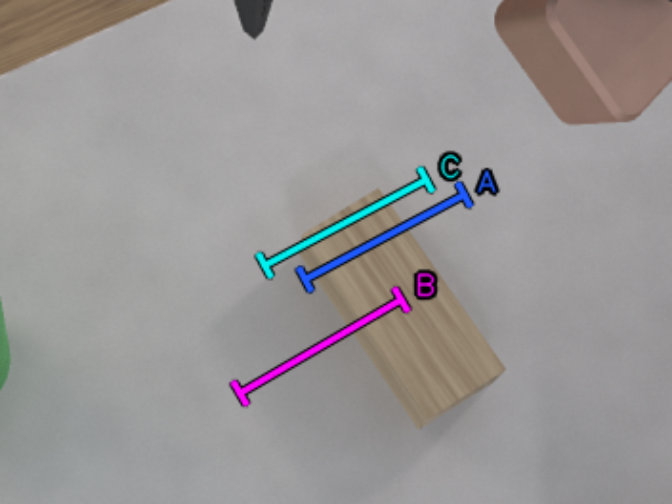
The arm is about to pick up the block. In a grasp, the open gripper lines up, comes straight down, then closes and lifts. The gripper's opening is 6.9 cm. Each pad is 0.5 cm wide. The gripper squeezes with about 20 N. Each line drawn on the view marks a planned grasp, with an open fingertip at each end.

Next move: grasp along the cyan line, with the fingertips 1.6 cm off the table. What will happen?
It's held firmly, and lifts cleanly.
